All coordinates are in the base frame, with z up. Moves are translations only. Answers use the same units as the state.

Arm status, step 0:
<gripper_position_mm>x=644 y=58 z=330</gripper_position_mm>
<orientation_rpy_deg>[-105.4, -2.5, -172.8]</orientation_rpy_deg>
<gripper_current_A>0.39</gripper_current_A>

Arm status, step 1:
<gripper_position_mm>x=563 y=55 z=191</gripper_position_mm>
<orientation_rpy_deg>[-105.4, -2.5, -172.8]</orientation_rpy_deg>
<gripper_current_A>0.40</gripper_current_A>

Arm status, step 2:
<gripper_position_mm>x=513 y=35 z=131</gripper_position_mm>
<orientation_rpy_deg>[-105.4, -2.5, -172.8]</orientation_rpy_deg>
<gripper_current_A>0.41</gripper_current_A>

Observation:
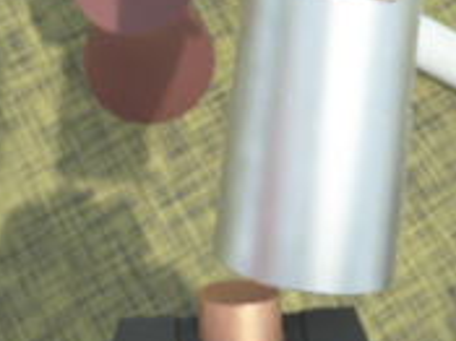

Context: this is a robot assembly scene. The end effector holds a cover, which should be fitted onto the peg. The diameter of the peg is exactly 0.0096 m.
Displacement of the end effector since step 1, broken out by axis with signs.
x=-50 y=-20 z=-60
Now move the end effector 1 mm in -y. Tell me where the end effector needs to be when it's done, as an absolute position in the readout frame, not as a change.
x=513 y=34 z=131
